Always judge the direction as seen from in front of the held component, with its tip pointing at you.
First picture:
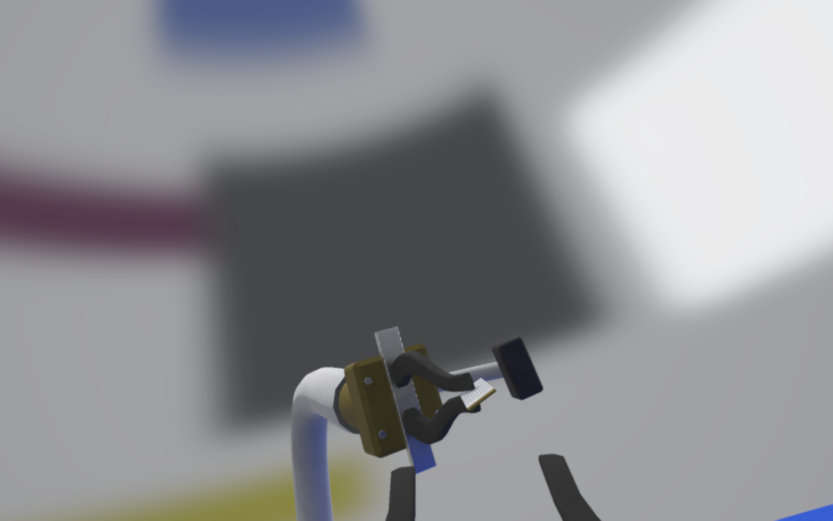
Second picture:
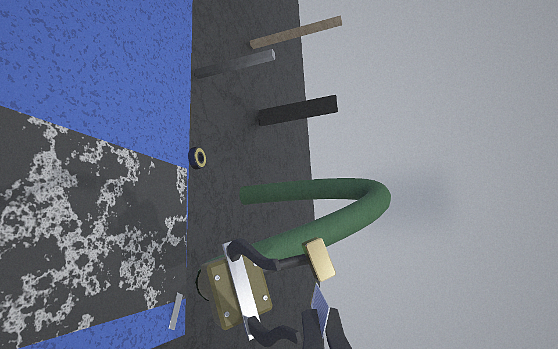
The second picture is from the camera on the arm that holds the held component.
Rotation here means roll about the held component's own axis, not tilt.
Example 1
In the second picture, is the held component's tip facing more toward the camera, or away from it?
away
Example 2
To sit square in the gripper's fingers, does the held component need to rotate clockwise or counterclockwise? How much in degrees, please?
clockwise, 19.2°
